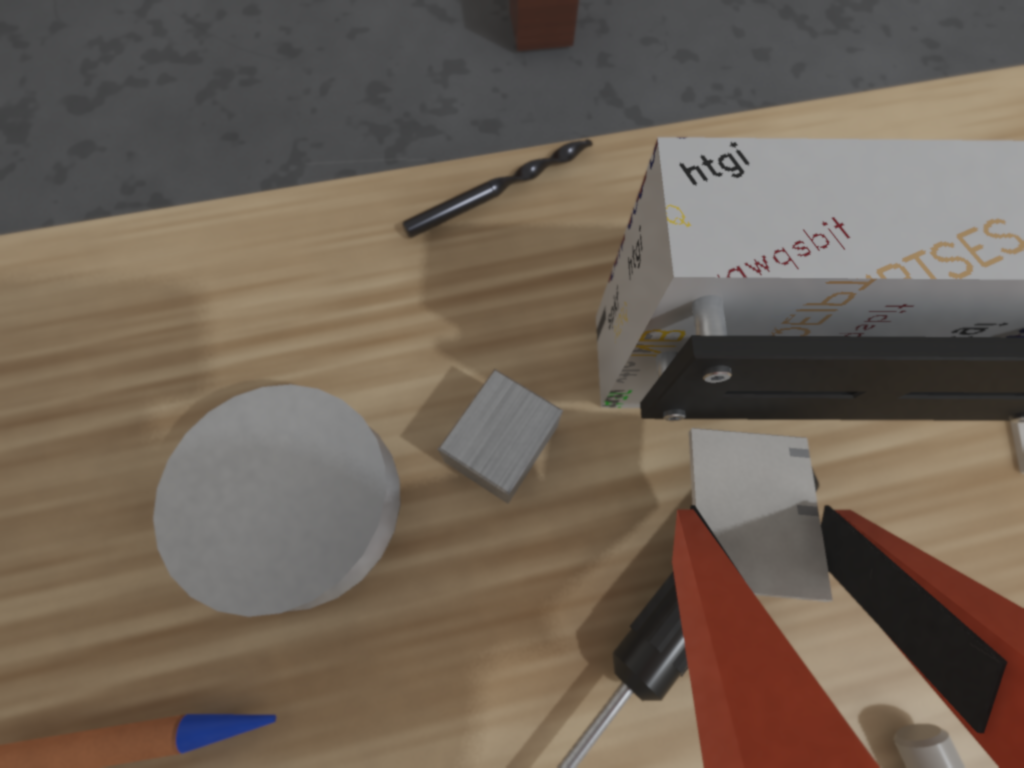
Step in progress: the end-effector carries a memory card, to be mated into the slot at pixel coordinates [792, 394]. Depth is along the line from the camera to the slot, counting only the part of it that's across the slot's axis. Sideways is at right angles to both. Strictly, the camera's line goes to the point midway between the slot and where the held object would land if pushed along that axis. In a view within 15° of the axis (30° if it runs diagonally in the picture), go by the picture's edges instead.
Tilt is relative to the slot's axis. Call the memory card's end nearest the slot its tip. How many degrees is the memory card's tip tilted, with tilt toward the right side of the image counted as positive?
2°
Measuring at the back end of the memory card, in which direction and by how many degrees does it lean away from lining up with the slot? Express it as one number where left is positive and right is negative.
+2°
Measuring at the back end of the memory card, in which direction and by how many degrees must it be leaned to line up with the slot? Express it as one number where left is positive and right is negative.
-2°
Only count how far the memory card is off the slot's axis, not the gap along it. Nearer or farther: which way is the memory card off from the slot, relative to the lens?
Farther
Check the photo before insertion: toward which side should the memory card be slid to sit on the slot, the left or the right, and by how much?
The right, 9.2 mm
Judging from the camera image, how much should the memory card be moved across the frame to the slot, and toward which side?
9.2 mm toward the right
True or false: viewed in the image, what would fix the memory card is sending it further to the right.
True
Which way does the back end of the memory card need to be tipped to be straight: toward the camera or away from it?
The back end needs to be tipped away from the camera.
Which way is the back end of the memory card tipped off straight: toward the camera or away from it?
The back end is tipped toward the camera.
